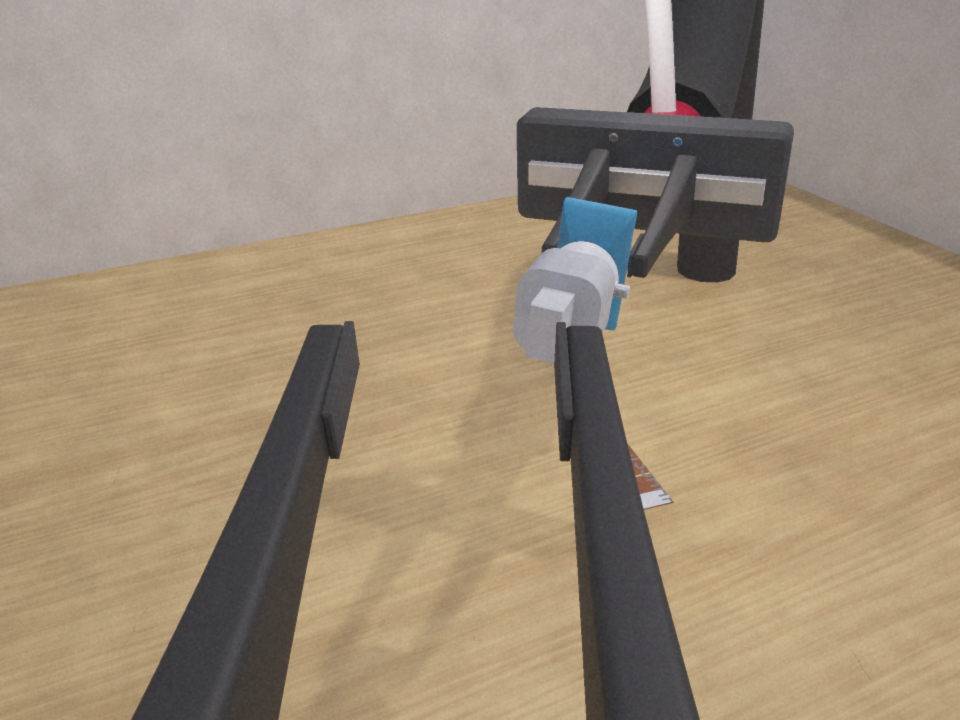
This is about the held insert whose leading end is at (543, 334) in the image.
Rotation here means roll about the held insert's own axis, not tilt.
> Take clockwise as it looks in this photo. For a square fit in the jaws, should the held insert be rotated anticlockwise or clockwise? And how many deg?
anticlockwise, 6°
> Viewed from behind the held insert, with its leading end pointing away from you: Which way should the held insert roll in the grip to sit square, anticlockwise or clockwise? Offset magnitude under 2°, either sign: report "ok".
clockwise
